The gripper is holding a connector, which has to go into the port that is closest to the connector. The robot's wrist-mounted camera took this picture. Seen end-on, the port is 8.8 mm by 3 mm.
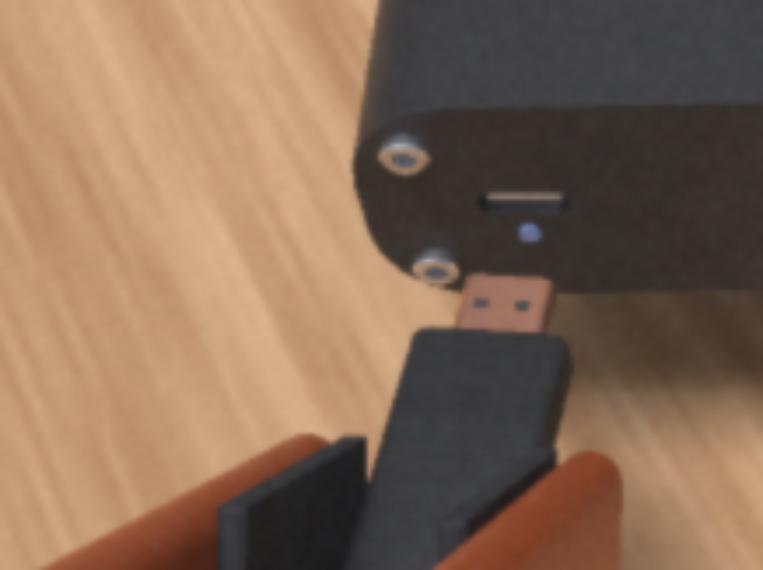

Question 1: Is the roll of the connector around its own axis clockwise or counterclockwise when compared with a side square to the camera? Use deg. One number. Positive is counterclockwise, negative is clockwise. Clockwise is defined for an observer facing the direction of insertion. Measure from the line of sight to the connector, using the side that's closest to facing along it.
19.1
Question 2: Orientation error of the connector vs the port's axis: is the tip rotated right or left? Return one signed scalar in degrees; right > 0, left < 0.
7.7
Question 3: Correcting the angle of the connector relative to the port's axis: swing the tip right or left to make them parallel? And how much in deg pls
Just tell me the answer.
left, 7.7°
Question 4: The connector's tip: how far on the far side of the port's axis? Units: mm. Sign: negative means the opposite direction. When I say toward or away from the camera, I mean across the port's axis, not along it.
-1
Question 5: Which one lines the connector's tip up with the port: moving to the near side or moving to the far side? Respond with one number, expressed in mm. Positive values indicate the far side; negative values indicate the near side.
1
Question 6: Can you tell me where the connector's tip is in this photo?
(512, 283)
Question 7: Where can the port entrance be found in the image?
(523, 203)
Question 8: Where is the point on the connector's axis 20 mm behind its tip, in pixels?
(461, 472)
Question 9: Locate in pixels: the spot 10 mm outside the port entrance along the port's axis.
(515, 289)
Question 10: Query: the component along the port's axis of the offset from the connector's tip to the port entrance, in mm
10 mm
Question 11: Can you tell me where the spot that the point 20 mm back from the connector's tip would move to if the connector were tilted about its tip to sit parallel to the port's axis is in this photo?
(494, 472)
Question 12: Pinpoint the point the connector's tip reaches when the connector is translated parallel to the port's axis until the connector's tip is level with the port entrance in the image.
(521, 194)
